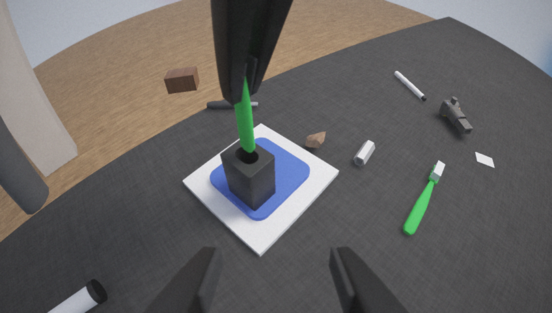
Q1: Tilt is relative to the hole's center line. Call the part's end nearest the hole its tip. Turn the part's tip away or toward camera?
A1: away
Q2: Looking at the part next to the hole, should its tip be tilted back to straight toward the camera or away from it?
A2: Its tip should be tilted back away from the camera.
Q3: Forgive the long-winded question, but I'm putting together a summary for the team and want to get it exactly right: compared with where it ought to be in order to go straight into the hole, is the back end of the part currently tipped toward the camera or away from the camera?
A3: Away
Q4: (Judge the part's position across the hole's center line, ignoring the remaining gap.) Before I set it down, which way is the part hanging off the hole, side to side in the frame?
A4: Right
